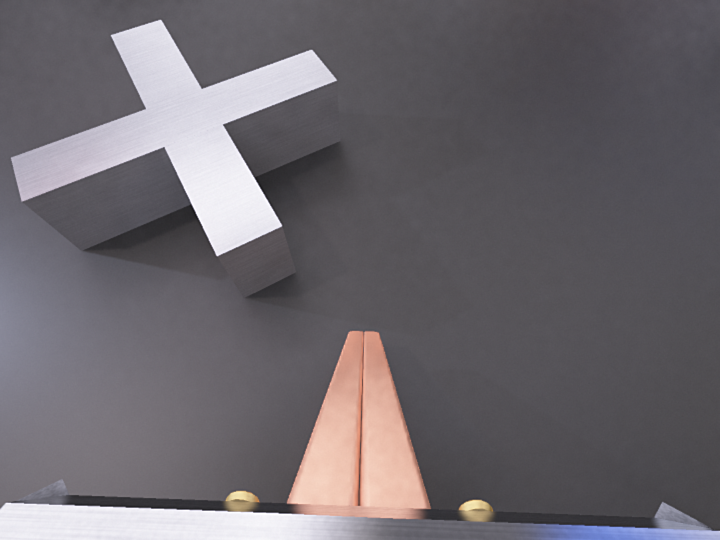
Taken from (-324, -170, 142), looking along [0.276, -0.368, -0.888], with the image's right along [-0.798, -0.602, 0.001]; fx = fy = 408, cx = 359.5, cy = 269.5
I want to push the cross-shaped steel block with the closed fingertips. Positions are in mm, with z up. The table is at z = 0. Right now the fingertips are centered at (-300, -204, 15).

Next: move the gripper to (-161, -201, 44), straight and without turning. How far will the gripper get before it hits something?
About 42 mm

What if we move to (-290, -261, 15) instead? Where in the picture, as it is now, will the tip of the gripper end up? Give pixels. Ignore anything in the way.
(431, 206)

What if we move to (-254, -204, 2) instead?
(266, 276)
